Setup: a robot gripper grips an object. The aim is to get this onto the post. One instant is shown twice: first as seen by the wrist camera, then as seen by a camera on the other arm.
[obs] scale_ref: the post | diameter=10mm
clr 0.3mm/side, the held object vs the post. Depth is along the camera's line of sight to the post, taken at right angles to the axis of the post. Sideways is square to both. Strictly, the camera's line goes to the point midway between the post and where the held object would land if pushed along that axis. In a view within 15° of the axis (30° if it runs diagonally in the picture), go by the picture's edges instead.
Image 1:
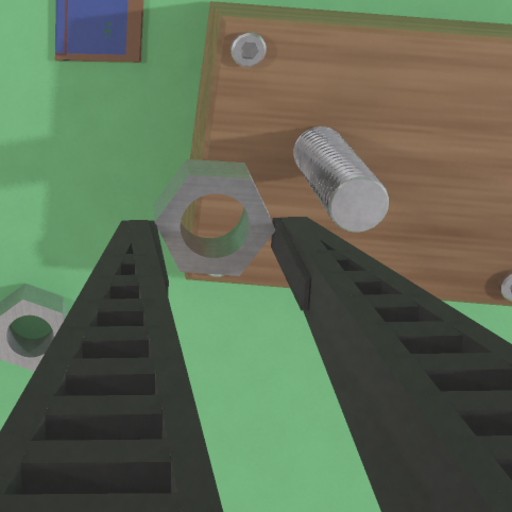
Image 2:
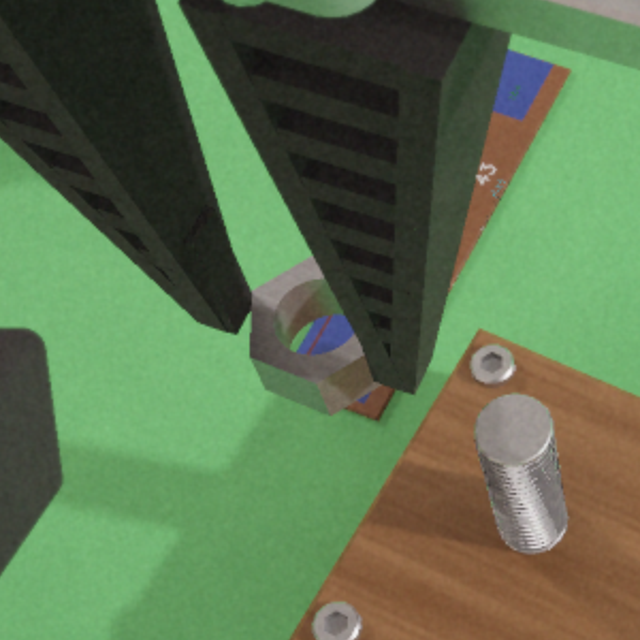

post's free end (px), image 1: [359, 205]
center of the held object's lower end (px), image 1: [210, 207]
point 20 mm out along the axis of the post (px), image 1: [395, 255]
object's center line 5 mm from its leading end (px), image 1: [212, 218]
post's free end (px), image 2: [513, 428]
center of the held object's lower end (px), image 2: [331, 351]
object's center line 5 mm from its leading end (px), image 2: [323, 331]
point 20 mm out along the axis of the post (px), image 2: [497, 351]
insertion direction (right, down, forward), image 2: [0.02, 0.52, 0.85]
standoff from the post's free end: 2.6 mm
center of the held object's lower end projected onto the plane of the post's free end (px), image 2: [335, 361]
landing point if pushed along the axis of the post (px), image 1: [208, 201]
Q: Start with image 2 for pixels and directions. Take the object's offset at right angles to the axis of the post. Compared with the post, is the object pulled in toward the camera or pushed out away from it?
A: Pushed out
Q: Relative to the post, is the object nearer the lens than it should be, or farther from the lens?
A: Farther
